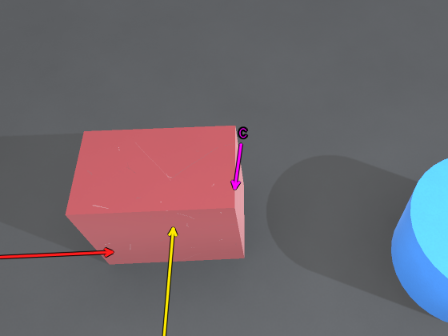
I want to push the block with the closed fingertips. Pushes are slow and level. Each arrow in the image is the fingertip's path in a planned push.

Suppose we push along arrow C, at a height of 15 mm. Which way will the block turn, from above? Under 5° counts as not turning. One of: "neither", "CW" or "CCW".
CW
